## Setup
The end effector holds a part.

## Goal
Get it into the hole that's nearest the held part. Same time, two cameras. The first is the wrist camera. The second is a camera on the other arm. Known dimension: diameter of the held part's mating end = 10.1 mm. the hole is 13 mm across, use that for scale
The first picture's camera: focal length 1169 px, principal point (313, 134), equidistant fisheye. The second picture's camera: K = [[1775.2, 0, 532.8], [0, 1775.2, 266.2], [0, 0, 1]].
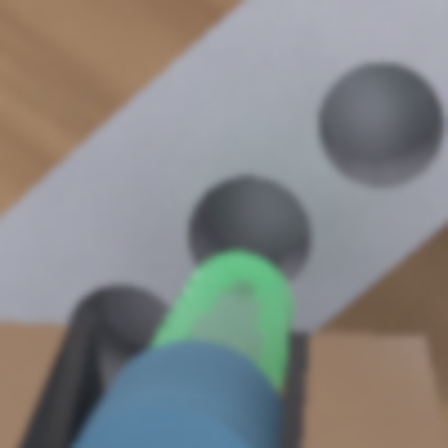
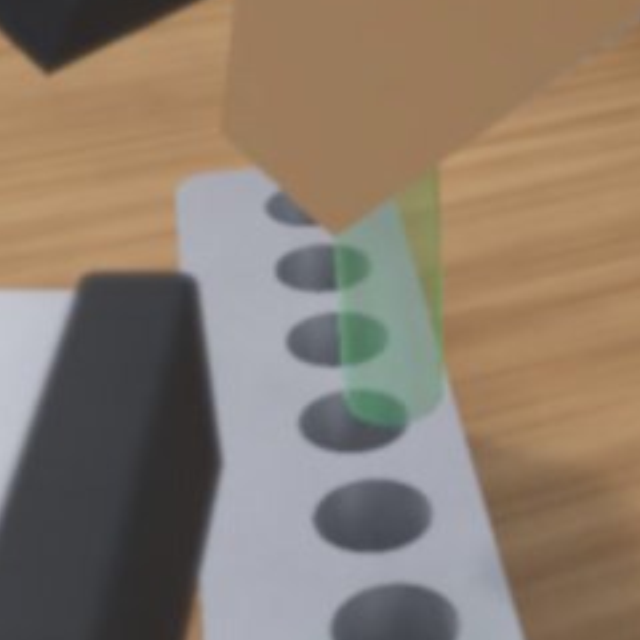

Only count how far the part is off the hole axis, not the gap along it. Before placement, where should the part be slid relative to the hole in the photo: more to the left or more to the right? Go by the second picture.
It should be slid more to the left.
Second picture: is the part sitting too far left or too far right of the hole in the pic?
too far right
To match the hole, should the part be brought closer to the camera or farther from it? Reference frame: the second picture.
Farther
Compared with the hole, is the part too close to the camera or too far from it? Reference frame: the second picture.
Too close
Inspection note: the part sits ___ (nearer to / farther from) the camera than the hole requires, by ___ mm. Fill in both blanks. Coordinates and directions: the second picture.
Nearer to, 1.5 mm
